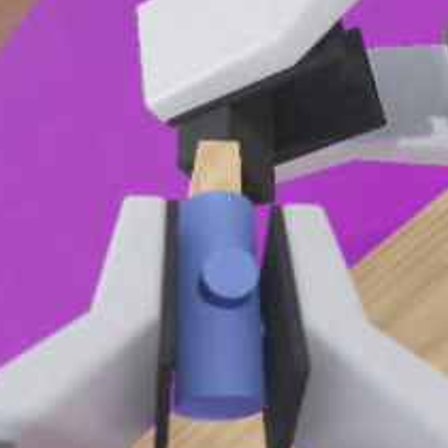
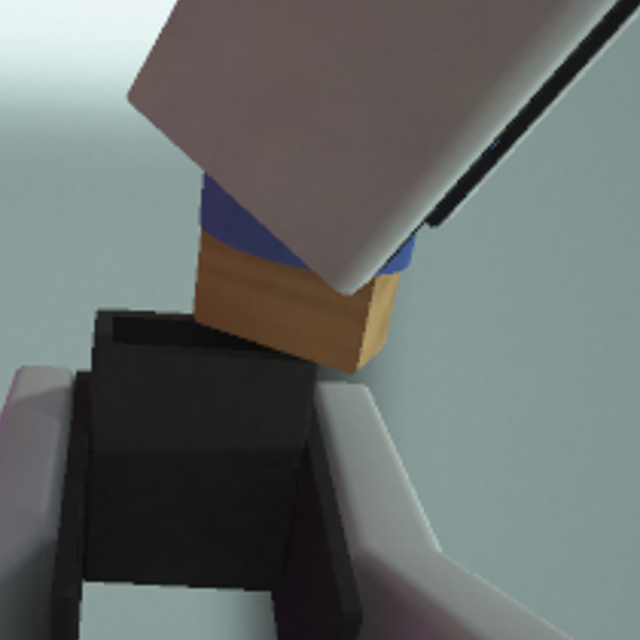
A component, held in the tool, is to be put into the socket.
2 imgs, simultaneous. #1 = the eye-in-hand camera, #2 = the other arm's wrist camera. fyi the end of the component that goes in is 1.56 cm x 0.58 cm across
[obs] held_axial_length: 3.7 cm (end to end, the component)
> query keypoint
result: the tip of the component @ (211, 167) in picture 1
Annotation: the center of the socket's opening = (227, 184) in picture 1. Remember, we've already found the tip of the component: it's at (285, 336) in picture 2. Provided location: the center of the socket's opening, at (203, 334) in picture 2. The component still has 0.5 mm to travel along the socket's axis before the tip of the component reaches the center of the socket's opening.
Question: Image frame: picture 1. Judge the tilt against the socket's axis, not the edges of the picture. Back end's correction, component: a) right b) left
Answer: b

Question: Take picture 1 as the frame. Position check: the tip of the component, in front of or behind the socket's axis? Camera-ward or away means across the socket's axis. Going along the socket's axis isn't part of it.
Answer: In front

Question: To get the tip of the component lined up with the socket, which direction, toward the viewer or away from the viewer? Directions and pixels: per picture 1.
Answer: Away

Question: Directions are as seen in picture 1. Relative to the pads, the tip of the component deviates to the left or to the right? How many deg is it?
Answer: Left, 3 degrees

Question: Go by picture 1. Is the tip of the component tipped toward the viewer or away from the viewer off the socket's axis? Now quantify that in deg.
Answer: Away, 1 degree

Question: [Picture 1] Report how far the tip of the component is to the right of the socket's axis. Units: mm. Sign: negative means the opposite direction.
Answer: -3

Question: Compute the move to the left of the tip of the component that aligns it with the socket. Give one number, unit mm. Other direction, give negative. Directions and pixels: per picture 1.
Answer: -3

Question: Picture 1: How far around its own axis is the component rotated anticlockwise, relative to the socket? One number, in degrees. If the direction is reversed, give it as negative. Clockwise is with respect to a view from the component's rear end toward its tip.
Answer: -34

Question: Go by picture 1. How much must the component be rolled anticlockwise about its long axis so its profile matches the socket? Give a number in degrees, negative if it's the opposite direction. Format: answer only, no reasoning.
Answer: 34
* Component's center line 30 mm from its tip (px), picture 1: (217, 357)
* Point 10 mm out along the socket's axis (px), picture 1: (227, 240)
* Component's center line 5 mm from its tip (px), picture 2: (294, 283)
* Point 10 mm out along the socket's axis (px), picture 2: (214, 223)
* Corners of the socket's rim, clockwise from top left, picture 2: (113, 315), (289, 325), (298, 353), (111, 342)
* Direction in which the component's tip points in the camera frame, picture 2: [-0.06, 0.86, 0.50]
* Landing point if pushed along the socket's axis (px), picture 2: (285, 341)
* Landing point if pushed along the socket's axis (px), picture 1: (212, 164)

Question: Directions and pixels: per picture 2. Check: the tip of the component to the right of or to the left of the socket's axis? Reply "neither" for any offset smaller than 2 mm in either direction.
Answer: Right

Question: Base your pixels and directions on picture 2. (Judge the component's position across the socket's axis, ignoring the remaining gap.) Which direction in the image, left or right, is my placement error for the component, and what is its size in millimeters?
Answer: Right, 7 mm
